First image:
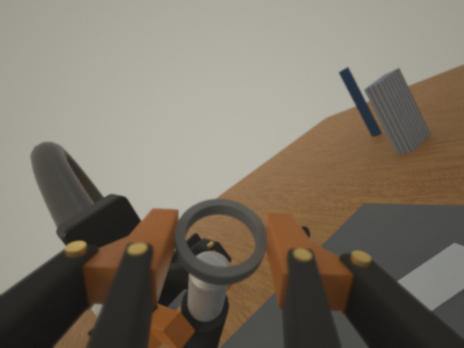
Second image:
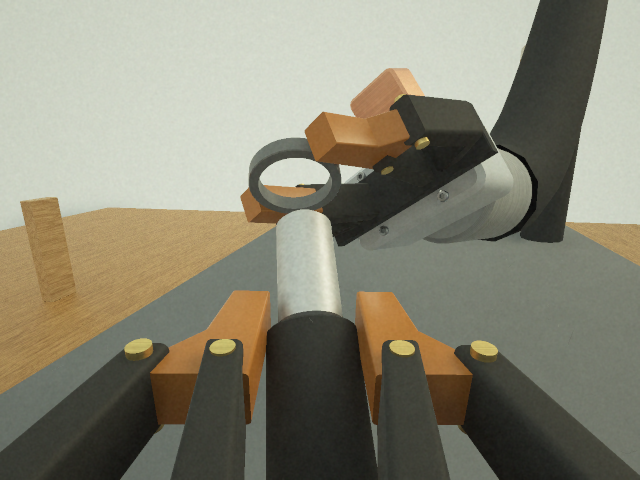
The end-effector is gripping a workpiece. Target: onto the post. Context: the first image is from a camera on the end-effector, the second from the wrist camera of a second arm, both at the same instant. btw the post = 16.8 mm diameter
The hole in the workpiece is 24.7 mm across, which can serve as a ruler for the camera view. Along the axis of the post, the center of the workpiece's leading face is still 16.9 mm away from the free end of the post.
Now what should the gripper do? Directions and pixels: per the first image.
It's lined up and straight, so push it straight on.
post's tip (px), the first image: (210, 267)
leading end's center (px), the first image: (220, 242)
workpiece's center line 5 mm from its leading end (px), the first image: (222, 233)
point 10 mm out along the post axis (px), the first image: (213, 253)
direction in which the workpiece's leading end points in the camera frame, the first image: [-0.13, 0.74, 0.66]
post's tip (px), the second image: (303, 222)
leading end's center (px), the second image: (295, 185)
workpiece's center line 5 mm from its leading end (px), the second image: (294, 174)
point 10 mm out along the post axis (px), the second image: (301, 198)
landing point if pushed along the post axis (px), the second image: (298, 225)
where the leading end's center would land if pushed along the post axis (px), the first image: (216, 266)
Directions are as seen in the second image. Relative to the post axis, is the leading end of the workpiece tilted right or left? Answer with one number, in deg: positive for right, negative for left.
0
